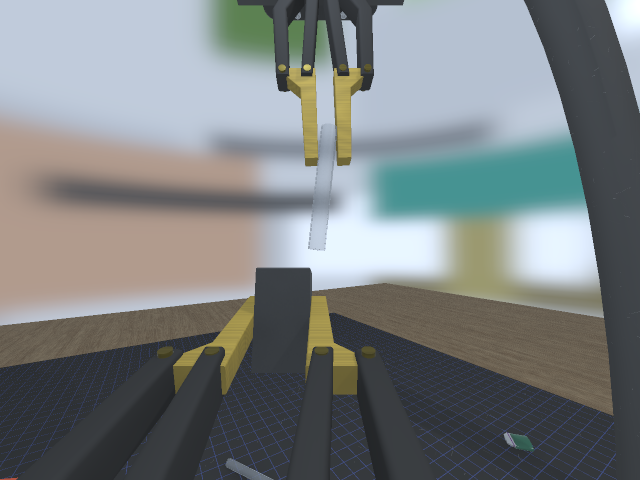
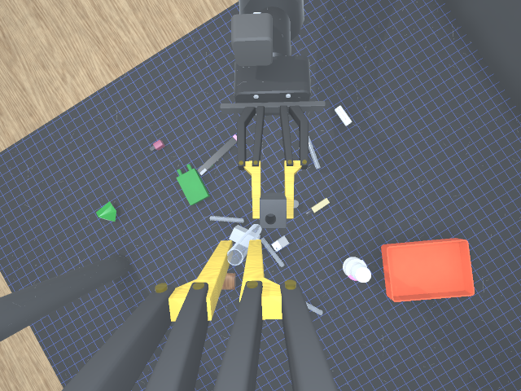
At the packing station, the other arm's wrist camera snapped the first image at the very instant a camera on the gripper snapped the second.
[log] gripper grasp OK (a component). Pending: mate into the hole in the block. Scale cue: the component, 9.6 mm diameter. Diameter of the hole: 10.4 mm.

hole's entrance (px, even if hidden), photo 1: (292, 270)
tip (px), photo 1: (316, 249)
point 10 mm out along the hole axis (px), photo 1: (292, 252)
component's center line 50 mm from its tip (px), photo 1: (325, 163)
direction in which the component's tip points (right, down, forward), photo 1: [-0.10, 0.99, -0.11]
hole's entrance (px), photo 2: (270, 219)
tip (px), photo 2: (256, 229)
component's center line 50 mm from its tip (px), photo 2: (243, 245)
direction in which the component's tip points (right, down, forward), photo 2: [0.15, -0.07, 0.99]
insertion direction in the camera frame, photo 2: [0.05, -0.15, 0.99]
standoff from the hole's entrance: 1.24 cm
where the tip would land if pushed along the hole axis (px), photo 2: (257, 225)
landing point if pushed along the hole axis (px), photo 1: (316, 271)
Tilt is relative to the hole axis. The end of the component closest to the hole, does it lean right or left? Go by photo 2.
It leans right.
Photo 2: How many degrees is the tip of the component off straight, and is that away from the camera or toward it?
4°, away from the camera
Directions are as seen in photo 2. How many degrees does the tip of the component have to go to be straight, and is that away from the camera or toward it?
4°, toward the camera
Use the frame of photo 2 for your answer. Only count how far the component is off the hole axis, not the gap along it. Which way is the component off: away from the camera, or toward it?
away
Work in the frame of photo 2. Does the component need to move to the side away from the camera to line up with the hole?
No
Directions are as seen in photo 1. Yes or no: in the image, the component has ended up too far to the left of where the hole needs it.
No
